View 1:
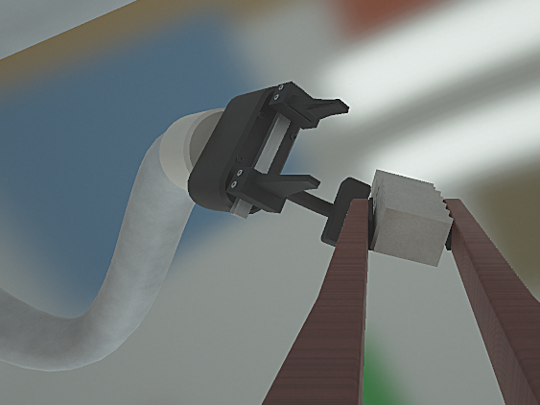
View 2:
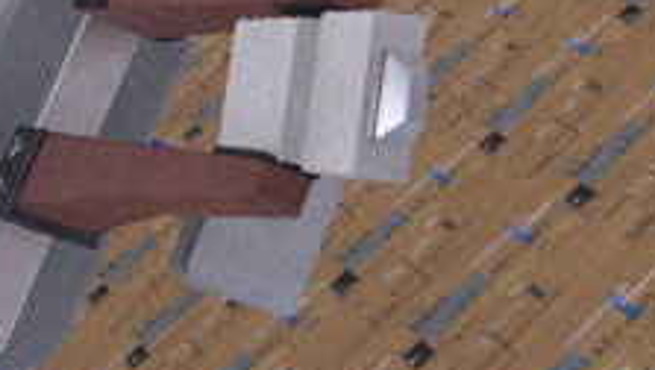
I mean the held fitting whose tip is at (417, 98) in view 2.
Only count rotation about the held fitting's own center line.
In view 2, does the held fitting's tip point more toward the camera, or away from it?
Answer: toward
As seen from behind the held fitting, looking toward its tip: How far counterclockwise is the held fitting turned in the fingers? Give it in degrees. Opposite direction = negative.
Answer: -15.1
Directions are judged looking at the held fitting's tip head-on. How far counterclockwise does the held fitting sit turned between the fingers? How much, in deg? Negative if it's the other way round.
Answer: 15.1
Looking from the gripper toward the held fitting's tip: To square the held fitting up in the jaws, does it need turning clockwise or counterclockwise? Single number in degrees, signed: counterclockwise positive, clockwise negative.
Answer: 15.1
